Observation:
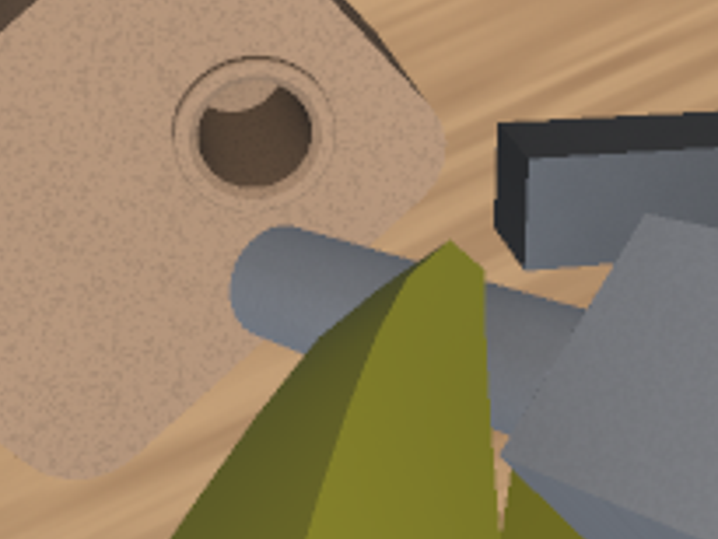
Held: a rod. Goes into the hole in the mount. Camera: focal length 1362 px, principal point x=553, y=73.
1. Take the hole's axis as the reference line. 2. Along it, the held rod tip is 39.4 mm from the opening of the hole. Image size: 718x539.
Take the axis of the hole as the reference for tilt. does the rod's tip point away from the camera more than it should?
yes
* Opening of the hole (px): x=256, y=137
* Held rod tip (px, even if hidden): x=270, y=278
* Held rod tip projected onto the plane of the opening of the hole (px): x=242, y=173
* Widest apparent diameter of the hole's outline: 116 px
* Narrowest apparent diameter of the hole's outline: 106 px

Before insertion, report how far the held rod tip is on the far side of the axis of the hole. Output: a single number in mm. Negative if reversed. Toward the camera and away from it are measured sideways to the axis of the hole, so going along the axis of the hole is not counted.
5.0
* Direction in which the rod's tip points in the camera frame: [-0.71, -0.08, 0.70]

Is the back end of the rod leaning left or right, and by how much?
Right, 28.9°

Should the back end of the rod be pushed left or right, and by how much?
Left, 28.9°
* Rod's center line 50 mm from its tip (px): x=550, y=373
